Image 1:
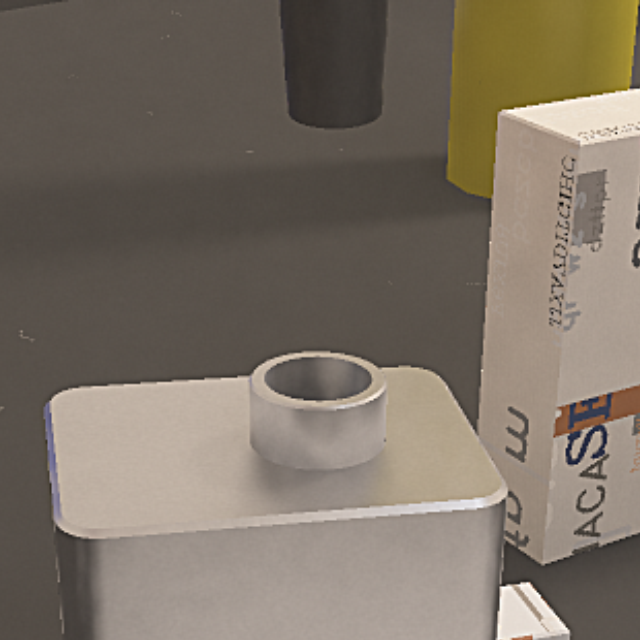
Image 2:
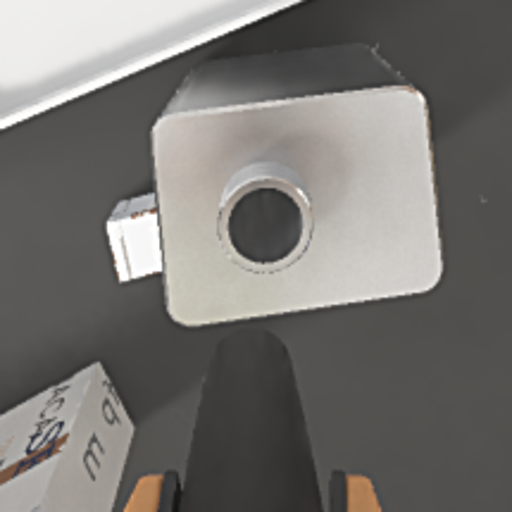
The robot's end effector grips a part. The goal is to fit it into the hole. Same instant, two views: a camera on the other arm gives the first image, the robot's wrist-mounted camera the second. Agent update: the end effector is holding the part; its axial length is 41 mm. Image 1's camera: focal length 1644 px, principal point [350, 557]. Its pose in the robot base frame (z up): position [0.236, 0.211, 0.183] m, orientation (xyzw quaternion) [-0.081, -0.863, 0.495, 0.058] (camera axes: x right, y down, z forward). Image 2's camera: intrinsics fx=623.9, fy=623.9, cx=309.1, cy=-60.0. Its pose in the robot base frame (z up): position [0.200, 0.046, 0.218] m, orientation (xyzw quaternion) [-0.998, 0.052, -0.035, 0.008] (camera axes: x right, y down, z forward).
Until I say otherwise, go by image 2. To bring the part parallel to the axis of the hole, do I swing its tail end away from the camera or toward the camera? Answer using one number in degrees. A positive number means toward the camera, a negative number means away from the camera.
-6

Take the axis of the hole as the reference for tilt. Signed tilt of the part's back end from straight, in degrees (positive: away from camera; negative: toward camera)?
-6°

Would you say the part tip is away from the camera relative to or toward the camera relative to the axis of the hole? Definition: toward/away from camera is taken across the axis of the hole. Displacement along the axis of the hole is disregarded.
Away

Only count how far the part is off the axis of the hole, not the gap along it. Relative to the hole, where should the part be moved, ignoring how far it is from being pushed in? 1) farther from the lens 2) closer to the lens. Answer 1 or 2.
2

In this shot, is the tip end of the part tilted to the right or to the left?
It's tilted to the left.
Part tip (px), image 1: [335, 111]
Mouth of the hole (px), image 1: [318, 378]
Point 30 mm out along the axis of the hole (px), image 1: [320, 182]
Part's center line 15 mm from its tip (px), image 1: [334, 4]
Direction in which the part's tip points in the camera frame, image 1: [0.00, 0.81, 0.59]
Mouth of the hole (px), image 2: [265, 225]
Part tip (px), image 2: [249, 373]
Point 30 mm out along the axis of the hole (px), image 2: [265, 303]
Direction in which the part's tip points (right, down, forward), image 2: [-0.10, 0.12, 0.99]
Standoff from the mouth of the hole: 38.5 mm
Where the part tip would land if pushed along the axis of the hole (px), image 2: [254, 253]
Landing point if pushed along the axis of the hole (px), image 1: [331, 362]
